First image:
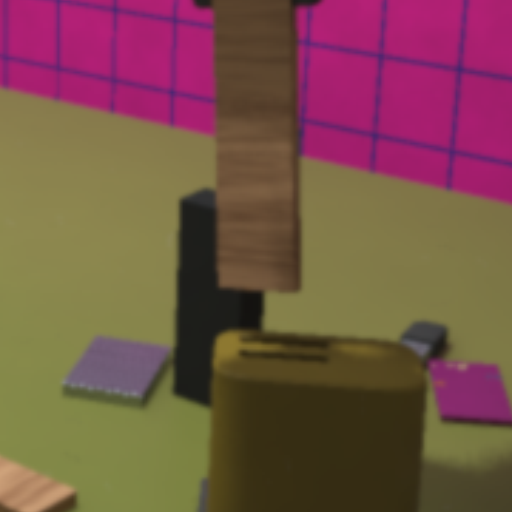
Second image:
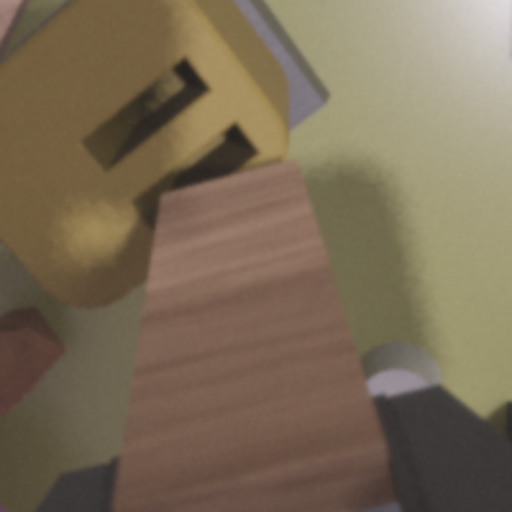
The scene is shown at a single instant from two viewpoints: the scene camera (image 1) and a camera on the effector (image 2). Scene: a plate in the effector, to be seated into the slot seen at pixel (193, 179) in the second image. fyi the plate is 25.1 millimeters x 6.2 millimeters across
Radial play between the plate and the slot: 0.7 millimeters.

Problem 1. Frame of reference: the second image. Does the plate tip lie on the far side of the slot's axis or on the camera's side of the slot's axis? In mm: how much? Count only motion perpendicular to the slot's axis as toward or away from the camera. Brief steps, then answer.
The second image: tip at (232, 192), slot at (193, 179)
The first image: tip at (259, 288), slot at (283, 341)
Let g be the gap along the axis, d the offset away from the second image's camera, and s the offset to the right in the second image
s ≈ 7.7 mm
In the second image it looks 0.0 mm out along the axis: 0.29 g + 0.95 d - 0.06 s = 0.0
In the first image it looks 15.9 mm out along the axis: 0.96 g + 0.17 d + 0.21 s = 15.9
Solving: g = 15.6 mm, d = -4.3 mm
So: 4.3 mm to the camera's side
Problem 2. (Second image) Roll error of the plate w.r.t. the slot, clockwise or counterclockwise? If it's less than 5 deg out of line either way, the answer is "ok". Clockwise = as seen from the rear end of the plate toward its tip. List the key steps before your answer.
Across its tip, its midline runs from (166, 209) to (300, 174)
Matched to the slot, that would run from (178, 233) to (288, 149)
So it's rolled about 23° clockwise
So: clockwise
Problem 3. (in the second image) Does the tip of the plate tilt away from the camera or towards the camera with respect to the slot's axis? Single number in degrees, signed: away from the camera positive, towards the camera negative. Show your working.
If it were straight, the plate would be seen about 17° from end-on
It's seen about 16° from end-on
Its rear end leans 17 - 16 = 1° towards the camera, so its tip points away from the camera
So: 1
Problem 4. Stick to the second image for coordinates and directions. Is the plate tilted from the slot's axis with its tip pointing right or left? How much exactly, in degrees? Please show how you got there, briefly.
Tip at (232, 192)
50 mm back along its center line: (240, 297)
If it were straight, that would be at (211, 300)
The difference has a component of 26.5 px right
At about 7.38 px/mm, that's 26.5 / 7.38 = 3.6 mm
Its rear end leans asin(3.6 / 50) = 4° that way, so its tip points left
So: 4 deg left
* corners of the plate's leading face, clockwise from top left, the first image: (218, 287), (226, 283), (301, 290), (294, 293)
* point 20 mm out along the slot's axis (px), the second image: (183, 210)
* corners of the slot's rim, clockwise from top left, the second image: (130, 203), (235, 123), (259, 154), (154, 232)
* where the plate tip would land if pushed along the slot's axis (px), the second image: (237, 168)
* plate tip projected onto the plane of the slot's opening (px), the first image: (257, 336)
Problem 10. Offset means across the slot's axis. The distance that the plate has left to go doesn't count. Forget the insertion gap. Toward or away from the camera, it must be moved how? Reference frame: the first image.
Toward the camera
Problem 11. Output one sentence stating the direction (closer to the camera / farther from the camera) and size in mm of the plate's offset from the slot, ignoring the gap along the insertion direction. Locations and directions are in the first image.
The plate is 3.4 mm farther from the camera.
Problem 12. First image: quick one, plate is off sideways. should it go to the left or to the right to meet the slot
to the right
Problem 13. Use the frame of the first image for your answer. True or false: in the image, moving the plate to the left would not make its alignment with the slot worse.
False
